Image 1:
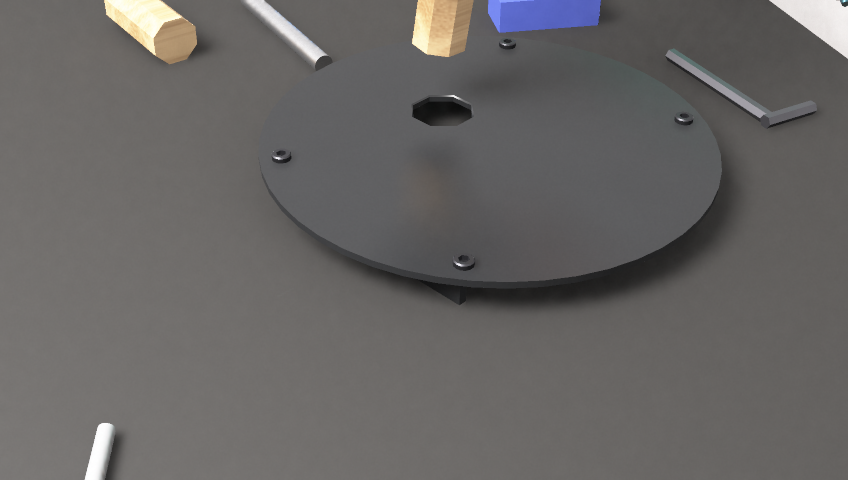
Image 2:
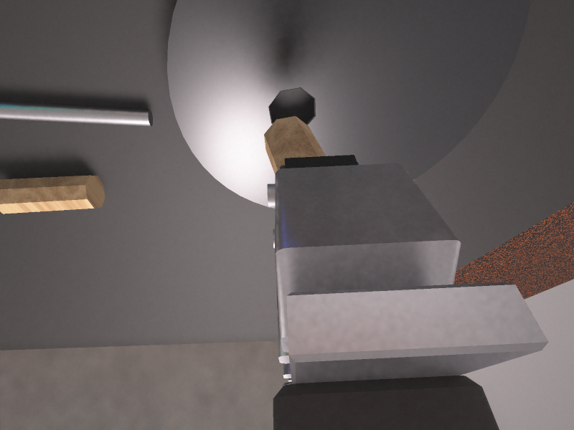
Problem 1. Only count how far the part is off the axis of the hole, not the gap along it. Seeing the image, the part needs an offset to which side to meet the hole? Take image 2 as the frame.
The right
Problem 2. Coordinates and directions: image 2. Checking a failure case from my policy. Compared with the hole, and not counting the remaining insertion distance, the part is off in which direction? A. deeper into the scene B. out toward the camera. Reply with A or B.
B
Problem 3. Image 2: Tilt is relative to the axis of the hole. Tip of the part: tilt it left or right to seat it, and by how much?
Right by 8°
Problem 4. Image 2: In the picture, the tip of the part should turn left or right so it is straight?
right
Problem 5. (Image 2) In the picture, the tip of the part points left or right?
left
